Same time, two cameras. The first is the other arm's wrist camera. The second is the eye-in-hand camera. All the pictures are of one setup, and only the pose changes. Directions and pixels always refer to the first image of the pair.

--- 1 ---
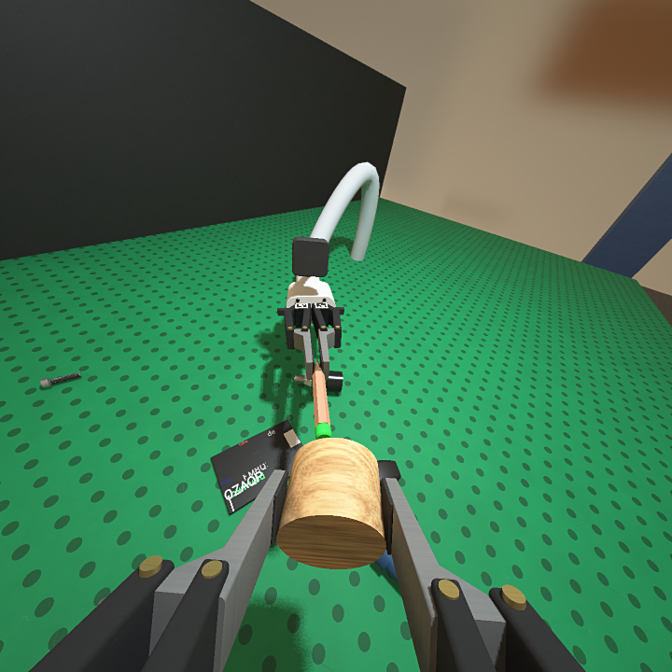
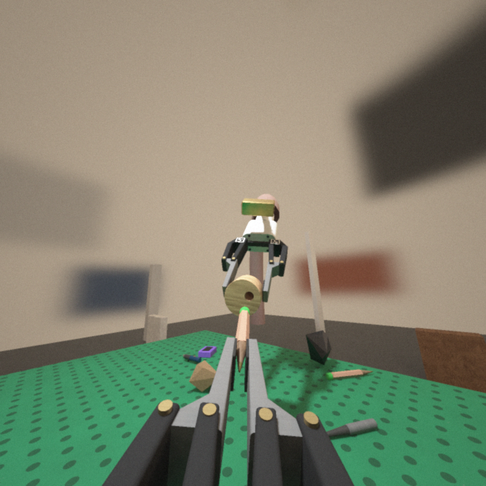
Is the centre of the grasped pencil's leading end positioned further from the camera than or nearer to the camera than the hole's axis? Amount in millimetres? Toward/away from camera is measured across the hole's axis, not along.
further, 10 mm
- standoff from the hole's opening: 22 mm

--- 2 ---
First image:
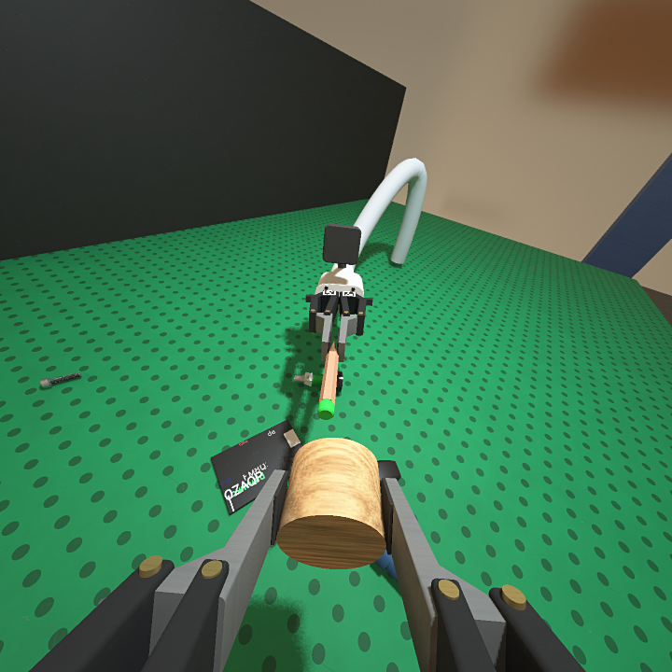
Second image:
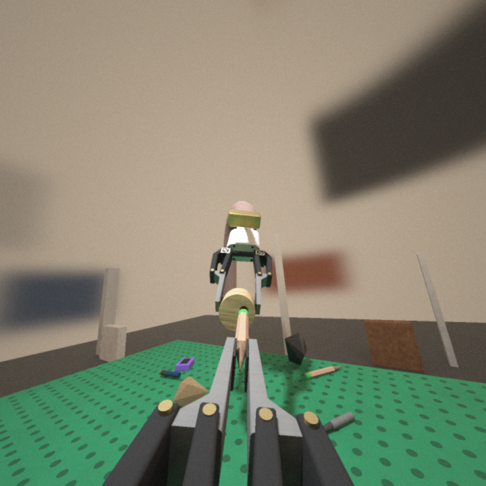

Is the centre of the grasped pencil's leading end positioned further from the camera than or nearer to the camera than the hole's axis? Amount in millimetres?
nearer, 6 mm
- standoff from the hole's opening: 26 mm
